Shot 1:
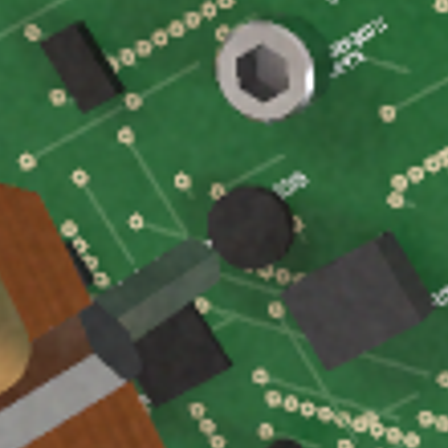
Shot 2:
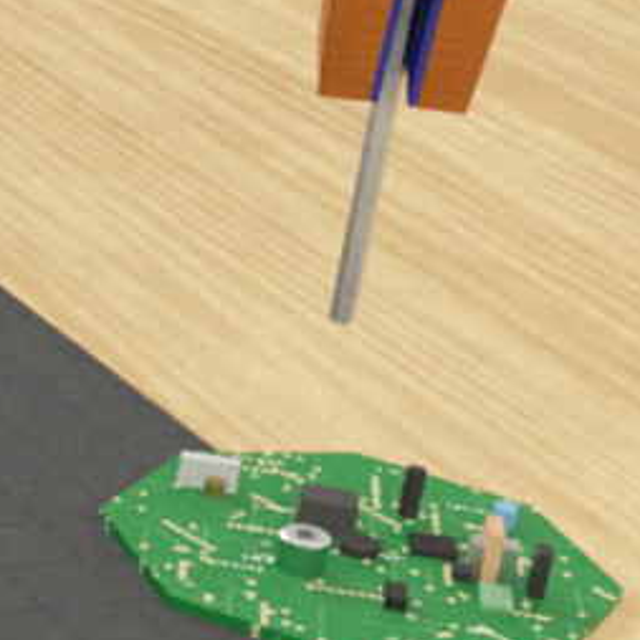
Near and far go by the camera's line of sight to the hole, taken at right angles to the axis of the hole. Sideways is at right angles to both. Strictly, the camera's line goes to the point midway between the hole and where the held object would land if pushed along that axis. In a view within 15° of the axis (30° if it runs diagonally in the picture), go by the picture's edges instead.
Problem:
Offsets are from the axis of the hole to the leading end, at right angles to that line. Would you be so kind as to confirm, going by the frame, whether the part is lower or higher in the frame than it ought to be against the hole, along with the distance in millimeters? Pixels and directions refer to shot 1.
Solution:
Lower, 9.6 mm

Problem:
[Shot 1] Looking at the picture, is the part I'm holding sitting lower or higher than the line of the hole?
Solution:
lower

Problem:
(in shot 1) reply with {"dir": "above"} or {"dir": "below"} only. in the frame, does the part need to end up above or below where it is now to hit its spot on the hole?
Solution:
{"dir": "above"}
